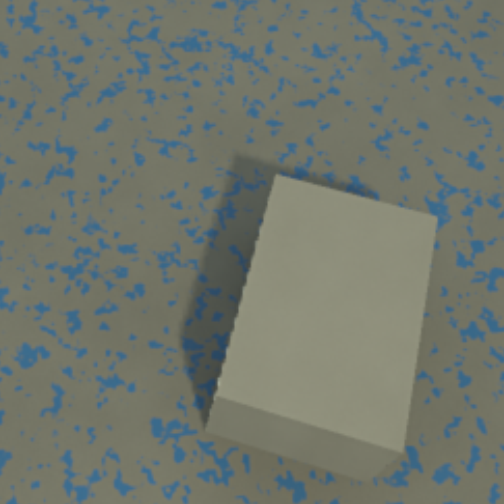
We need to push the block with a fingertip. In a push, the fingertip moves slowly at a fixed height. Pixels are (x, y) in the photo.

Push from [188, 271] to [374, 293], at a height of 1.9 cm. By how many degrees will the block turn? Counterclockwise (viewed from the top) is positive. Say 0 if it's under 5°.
-36
